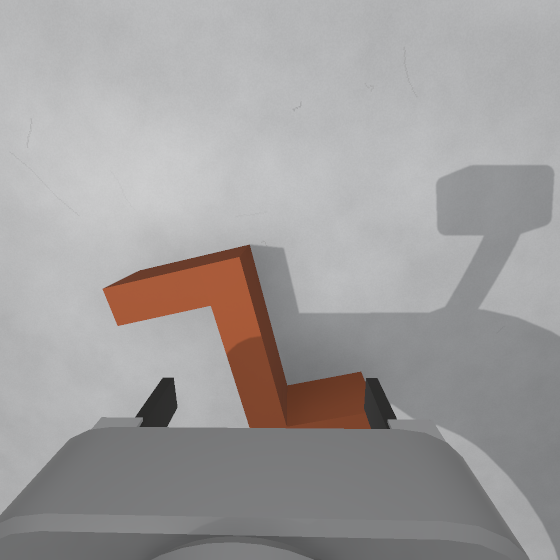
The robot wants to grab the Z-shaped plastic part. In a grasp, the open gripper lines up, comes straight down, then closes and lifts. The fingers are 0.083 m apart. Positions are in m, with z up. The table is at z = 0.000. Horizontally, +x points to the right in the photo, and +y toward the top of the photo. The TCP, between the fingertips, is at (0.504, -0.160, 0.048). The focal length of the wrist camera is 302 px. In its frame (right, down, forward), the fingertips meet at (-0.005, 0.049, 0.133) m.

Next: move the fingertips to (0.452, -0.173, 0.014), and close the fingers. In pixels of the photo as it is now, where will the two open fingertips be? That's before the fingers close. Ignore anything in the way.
(109, 370) and (254, 371)

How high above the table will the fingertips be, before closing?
0.014 m

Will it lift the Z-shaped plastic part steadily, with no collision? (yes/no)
no

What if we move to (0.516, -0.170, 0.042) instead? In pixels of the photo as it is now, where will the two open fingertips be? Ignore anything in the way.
(208, 400) and (386, 401)

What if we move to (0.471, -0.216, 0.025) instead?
(142, 449) and (287, 451)

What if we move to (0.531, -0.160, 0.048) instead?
(236, 392) and (426, 392)

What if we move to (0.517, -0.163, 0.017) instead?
(221, 361) and (375, 361)

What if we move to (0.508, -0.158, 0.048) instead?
(184, 386) and (373, 387)

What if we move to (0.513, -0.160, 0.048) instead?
(197, 391) and (385, 392)
